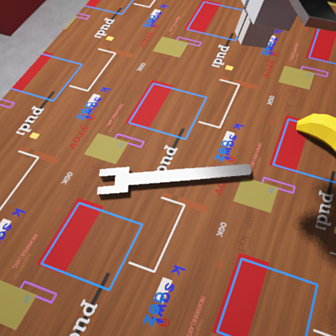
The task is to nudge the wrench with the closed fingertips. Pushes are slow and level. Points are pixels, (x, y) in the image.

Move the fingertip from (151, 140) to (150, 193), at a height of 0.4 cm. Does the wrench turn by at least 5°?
Yes
